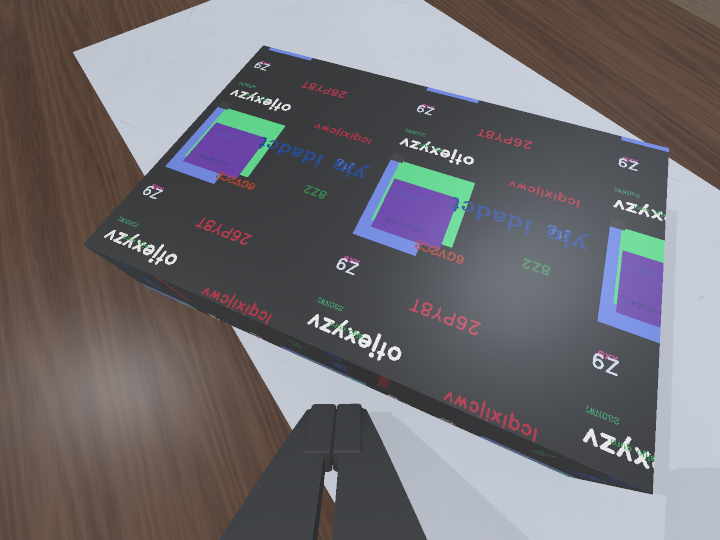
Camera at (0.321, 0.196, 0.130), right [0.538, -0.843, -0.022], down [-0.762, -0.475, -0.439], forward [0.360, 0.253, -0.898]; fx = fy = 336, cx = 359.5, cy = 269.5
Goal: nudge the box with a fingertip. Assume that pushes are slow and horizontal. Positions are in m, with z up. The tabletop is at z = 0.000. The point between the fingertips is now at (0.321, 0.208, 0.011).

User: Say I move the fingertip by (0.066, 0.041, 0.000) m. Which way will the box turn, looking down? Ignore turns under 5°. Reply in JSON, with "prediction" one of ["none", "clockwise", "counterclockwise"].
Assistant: {"prediction": "clockwise"}

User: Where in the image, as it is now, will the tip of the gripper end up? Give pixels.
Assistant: (344, 214)

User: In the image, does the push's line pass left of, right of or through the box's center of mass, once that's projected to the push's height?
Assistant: Left of it

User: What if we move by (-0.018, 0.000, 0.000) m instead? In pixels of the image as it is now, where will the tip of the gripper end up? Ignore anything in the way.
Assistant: (303, 467)
